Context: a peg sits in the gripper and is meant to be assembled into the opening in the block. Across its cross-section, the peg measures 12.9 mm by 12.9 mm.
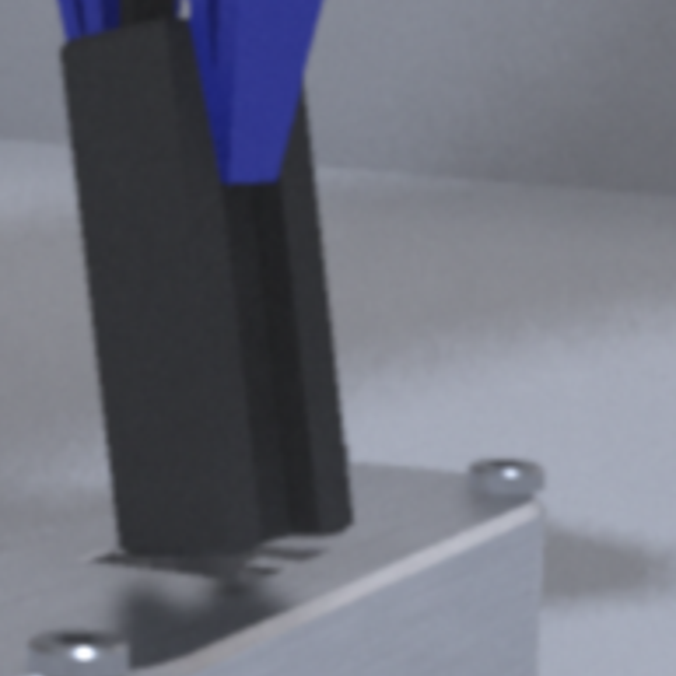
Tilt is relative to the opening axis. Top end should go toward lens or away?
toward
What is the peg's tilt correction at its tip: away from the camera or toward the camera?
The tip needs 6° away from the camera.
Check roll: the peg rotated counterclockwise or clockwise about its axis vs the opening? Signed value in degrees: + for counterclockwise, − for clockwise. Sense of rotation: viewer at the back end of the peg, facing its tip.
-24
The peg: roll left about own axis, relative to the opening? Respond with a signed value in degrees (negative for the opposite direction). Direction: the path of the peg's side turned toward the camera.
24
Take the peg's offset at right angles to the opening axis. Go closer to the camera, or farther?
Farther.
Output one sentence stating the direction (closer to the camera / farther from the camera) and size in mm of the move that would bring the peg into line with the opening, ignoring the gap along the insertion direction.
Move it 7.5 mm farther from the camera.
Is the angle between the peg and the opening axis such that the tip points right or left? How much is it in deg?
8° right
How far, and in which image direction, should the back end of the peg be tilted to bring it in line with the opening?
8° to the right
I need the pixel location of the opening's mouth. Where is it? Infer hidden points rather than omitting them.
(205, 554)
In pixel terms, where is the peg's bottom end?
(237, 544)
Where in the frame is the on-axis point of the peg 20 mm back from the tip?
(206, 284)
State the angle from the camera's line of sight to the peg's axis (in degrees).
84
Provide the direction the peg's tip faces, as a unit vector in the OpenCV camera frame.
[0.12, 0.99, 0.08]
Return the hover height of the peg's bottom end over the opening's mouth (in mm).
2.4
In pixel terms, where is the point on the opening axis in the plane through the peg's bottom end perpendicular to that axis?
(206, 524)
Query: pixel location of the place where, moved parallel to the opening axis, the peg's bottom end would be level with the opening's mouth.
(236, 575)
